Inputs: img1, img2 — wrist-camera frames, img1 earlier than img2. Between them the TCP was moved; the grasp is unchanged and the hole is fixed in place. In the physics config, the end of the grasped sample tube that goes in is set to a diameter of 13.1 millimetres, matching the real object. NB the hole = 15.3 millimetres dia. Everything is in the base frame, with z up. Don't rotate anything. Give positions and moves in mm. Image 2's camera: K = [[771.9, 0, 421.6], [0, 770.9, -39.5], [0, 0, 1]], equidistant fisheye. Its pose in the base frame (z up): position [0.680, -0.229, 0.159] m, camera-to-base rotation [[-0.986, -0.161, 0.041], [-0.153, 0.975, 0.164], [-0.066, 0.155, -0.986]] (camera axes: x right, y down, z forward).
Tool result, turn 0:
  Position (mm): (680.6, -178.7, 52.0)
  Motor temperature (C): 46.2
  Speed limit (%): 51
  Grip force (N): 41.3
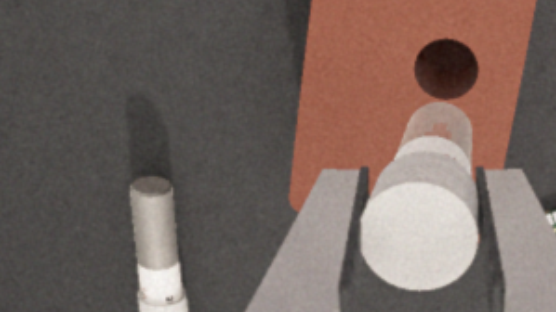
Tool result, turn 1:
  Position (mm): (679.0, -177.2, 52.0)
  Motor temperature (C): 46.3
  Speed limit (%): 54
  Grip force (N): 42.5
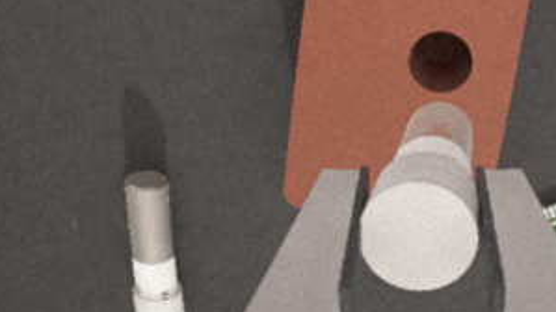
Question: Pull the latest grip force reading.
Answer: 42.5 N
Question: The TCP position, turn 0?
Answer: (680.6, -178.7, 52.0)
